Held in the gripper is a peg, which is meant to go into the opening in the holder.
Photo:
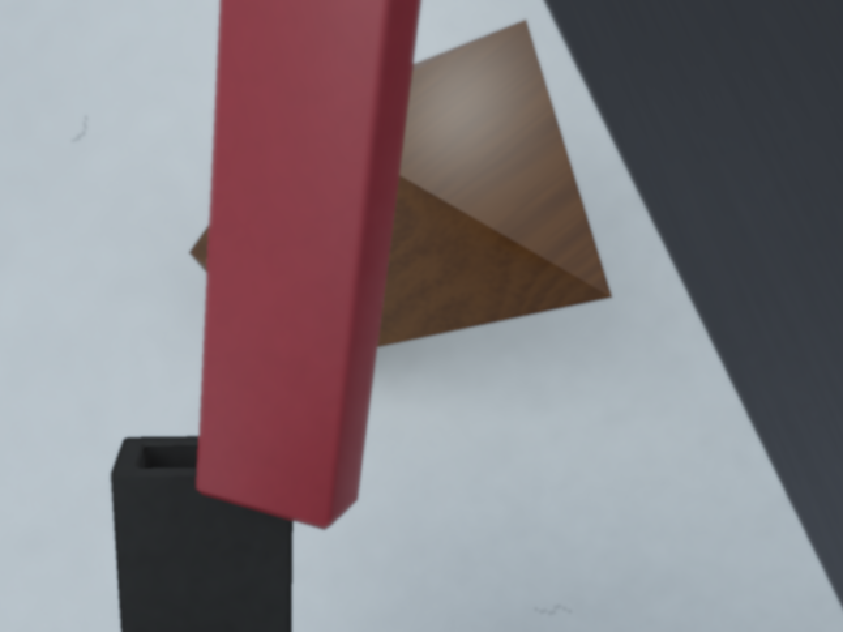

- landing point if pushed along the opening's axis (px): (276, 506)
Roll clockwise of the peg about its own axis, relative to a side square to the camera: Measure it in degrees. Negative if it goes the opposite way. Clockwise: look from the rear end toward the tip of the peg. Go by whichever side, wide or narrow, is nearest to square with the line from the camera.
+24.2
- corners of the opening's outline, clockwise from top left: (143, 443), (264, 441), (268, 465), (136, 467)
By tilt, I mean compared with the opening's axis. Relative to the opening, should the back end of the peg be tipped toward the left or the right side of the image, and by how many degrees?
Toward the left side, 4.2 degrees
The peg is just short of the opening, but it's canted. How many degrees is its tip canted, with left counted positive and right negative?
+4.2°
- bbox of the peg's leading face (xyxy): [202, 473, 350, 530]
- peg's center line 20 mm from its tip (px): (298, 241)
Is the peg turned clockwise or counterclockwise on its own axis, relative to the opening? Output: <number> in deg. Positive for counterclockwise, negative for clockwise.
-29.5
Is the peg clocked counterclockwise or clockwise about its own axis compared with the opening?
clockwise
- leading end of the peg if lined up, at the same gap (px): (203, 448)
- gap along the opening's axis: 1 mm
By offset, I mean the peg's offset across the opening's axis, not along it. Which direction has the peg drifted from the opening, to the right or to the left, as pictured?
It has drifted to the right.
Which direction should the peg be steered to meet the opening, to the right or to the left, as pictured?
It should be steered to the left.
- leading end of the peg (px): (276, 500)
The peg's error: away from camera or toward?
Toward the camera.
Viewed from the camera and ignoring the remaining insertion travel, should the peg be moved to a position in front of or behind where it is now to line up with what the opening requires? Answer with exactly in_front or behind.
behind
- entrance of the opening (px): (203, 454)
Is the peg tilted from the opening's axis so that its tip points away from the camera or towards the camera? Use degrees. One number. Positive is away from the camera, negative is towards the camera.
+1.9
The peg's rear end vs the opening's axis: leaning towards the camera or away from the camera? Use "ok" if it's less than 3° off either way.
ok
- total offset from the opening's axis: 14 mm
